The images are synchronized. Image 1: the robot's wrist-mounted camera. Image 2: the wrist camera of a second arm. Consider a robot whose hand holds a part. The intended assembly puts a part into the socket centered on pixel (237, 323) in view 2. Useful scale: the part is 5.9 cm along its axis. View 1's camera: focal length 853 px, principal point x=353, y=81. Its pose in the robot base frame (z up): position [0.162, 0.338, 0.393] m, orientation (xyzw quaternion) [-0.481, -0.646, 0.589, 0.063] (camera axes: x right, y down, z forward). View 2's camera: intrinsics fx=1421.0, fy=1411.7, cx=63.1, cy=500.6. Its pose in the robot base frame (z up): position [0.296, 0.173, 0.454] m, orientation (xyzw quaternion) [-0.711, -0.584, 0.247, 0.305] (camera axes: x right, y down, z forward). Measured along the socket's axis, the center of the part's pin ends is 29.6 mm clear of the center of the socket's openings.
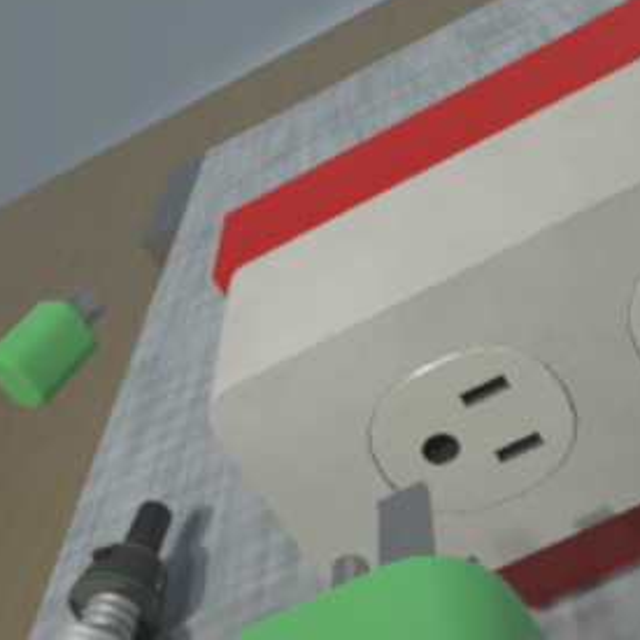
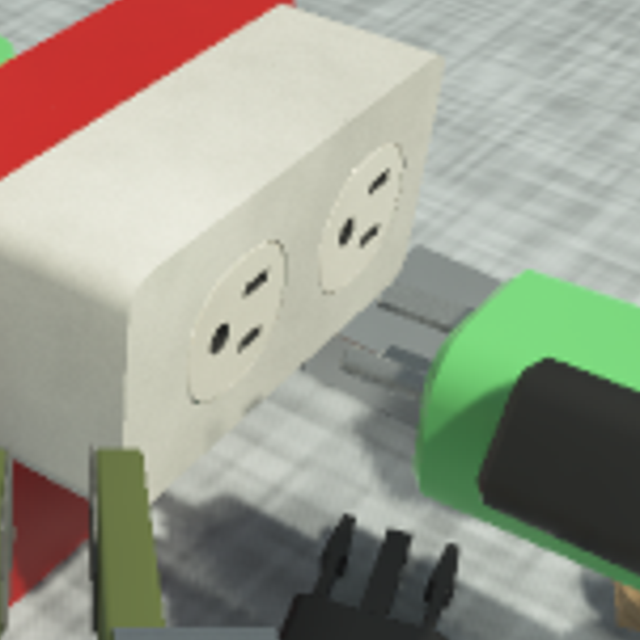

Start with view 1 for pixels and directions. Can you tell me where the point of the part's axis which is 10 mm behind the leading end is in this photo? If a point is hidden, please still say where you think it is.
x=394, y=619
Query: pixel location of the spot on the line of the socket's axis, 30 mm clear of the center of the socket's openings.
x=515, y=602
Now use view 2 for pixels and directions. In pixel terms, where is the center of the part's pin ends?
x=366, y=340
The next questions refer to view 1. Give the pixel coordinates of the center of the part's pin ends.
x=392, y=547
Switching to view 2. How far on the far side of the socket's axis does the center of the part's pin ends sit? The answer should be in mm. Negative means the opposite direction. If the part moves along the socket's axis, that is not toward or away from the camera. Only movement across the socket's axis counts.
-17.1
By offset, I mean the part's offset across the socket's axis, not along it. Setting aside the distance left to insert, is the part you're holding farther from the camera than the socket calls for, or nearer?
Nearer
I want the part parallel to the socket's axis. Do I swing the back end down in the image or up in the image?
down
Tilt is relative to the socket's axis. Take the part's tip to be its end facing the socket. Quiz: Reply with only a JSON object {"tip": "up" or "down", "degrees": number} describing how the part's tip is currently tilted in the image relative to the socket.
{"tip": "down", "degrees": 2}
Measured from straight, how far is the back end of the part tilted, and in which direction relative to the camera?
4°, toward the camera
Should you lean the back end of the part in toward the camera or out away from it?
away
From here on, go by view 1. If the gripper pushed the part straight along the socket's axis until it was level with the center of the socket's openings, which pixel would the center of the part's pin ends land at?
x=375, y=387
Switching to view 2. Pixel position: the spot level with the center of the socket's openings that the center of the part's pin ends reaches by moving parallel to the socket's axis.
x=216, y=275
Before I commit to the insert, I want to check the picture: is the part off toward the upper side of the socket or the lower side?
It's off toward the upper side in the picture.
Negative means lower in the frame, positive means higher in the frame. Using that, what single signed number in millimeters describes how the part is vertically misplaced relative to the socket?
+6.3 mm
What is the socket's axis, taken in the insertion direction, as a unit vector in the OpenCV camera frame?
[-0.78, -0.43, 0.45]
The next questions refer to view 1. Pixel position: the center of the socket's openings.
x=473, y=433
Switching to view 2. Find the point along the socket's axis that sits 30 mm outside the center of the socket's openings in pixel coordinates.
x=381, y=388
